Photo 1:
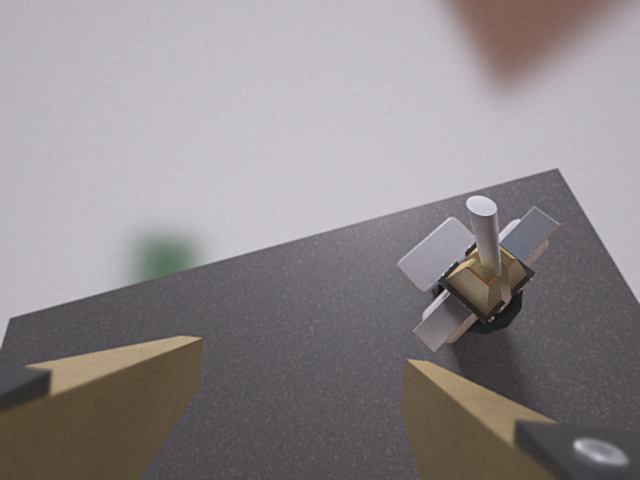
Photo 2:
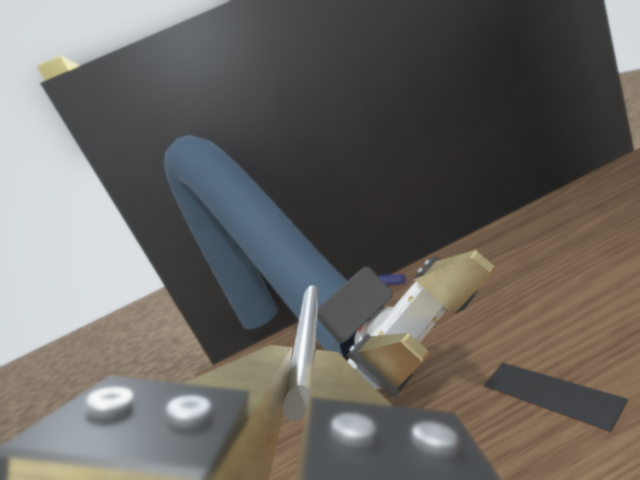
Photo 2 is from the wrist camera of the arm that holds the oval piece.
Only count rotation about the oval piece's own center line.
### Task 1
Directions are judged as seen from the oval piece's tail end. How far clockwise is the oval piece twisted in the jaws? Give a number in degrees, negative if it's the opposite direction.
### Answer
+14
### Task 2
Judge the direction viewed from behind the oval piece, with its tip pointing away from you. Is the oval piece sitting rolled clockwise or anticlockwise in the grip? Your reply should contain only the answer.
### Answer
clockwise
